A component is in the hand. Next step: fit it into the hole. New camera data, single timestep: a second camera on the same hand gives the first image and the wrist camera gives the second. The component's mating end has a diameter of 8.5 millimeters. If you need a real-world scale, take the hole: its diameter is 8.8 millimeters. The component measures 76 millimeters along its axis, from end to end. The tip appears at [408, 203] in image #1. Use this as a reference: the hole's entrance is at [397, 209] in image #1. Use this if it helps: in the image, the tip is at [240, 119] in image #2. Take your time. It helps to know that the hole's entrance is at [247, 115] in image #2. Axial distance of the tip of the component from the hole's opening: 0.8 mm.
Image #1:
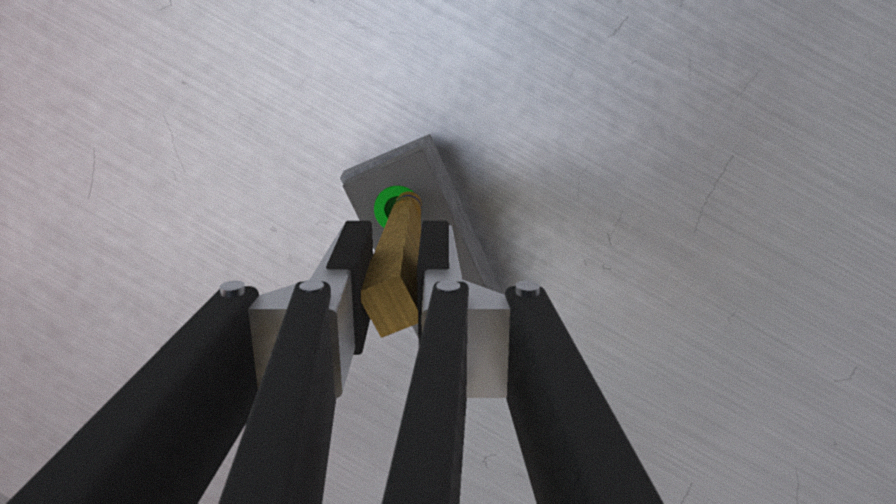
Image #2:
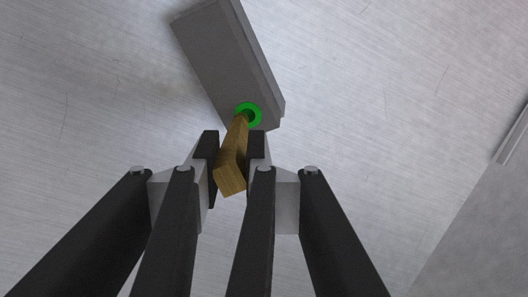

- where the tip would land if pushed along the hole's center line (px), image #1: [408, 203]
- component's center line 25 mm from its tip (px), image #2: [237, 134]
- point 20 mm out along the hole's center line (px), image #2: [242, 132]
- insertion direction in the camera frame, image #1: [-0.08, -0.23, 0.97]
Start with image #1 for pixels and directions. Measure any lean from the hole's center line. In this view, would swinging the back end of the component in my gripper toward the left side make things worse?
Yes
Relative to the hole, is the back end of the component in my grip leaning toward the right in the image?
No
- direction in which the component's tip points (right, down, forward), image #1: [0.00, -0.37, 0.93]
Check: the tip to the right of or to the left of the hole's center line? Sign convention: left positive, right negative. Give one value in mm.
-3.7
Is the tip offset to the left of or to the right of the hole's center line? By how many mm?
3.7 mm right
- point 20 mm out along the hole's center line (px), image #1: [398, 220]
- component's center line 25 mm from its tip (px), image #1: [404, 229]
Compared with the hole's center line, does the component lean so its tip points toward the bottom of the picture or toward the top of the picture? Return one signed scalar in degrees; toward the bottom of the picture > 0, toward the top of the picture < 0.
-8
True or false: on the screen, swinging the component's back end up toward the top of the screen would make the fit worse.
False
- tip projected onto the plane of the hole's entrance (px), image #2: [240, 118]
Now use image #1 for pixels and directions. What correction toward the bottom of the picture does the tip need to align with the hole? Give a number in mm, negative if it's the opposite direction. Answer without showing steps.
+2.0
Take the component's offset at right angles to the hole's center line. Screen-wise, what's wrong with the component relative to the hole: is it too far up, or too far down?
It's too far up on the screen.
